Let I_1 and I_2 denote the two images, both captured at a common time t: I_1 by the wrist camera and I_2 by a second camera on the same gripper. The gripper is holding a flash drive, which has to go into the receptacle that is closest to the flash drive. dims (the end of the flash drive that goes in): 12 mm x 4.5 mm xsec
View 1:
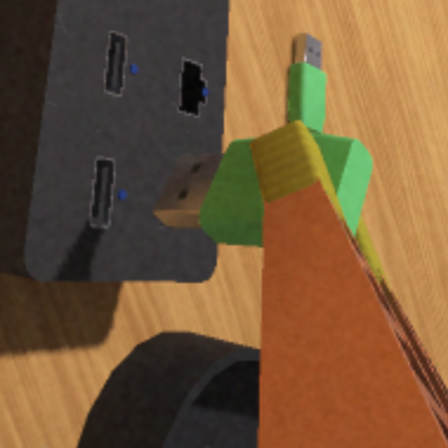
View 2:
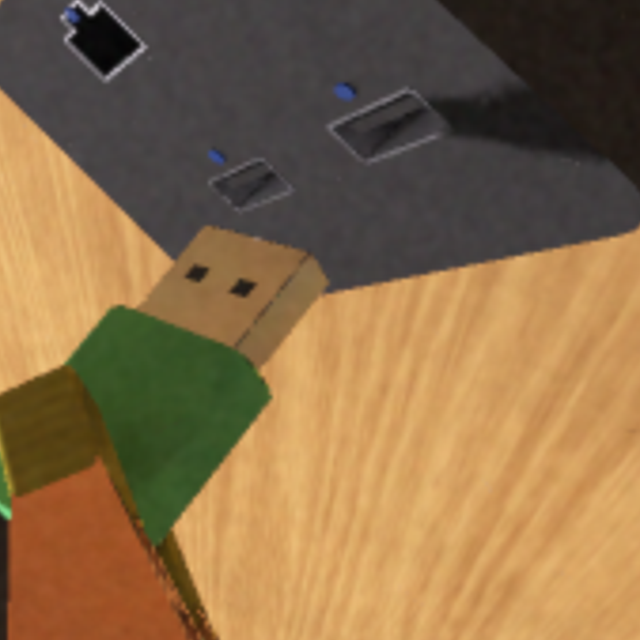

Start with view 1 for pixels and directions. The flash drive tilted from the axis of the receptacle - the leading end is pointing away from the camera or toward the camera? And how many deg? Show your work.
If it were straight, the flash drive would be seen about 50° from end-on
It's seen about 45° from end-on
Its back end leans 50 - 45 = 5° toward the camera, so its leading end points away from the camera
Answer: away, 5 deg

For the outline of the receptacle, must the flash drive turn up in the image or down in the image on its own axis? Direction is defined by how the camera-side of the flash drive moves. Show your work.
Across its leading end, its midline runs from (158, 219) to (186, 162)
Matched to the receptacle, that would run from (171, 226) to (174, 155)
So it's rolled about 31° up in the image
Answer: down

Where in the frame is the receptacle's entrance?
(102, 192)

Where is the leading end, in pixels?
(172, 190)

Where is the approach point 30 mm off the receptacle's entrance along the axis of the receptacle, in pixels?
(231, 200)

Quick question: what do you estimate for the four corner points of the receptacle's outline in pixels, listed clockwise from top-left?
(97, 158), (114, 161), (108, 226), (90, 224)

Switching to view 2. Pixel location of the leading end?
(265, 251)

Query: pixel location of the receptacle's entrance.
(386, 127)

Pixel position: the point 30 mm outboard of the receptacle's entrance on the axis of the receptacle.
(186, 339)

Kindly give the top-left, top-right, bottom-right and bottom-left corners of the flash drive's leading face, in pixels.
(205, 222), (312, 250), (331, 282), (224, 251)

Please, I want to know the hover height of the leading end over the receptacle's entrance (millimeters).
17.6 mm

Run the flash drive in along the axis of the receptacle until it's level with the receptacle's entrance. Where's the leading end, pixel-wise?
(378, 131)

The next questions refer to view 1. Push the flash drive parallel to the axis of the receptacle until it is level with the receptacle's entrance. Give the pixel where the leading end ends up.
(103, 185)

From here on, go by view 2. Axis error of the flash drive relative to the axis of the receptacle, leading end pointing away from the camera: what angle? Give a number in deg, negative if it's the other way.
-4

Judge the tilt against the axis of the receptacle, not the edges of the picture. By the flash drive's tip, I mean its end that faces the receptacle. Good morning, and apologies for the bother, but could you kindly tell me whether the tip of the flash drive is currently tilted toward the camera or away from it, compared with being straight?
Toward
